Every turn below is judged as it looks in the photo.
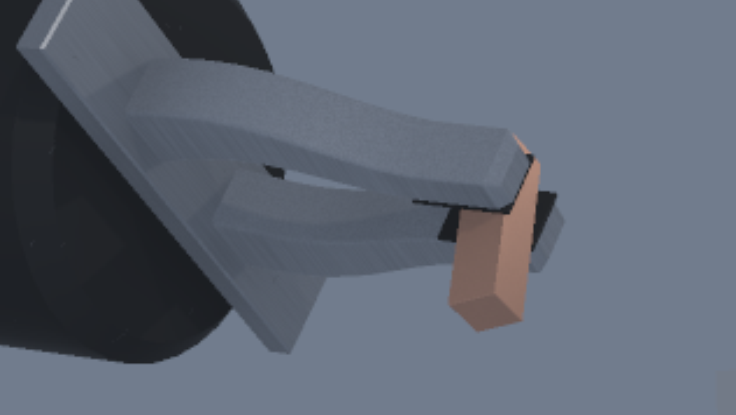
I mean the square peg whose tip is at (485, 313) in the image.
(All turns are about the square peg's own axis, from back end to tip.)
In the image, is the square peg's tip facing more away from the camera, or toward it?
toward
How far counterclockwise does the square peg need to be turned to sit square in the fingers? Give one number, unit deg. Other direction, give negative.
-10
